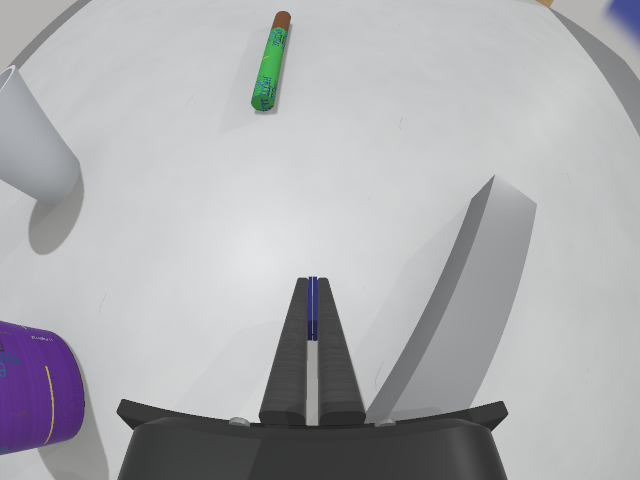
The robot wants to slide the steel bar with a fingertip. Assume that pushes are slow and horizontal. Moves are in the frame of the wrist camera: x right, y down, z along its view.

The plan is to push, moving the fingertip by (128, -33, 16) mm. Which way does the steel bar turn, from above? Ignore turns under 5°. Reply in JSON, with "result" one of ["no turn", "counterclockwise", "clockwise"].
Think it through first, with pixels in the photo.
The push goes from (312, 287) to (522, 220).
In the photo, it goes mostly right.
The center of mass is at (460, 323).
The push's line passes above the center of mass.
Pushing right, above the center of mass, turns it clockwise.
Answer: {"result": "clockwise"}
